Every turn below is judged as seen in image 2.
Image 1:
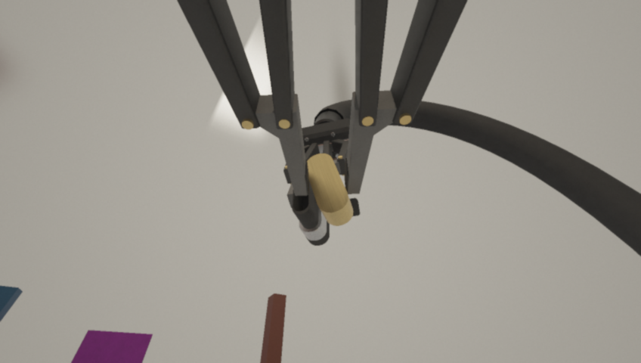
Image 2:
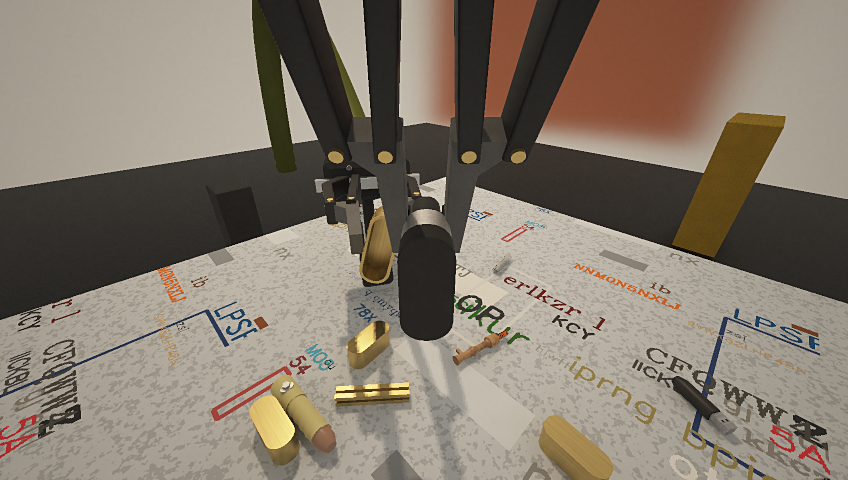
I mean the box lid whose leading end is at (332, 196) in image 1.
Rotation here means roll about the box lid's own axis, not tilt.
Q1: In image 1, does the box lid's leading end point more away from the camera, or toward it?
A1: Away

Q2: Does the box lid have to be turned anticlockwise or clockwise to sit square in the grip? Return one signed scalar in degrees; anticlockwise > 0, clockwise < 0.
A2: 16
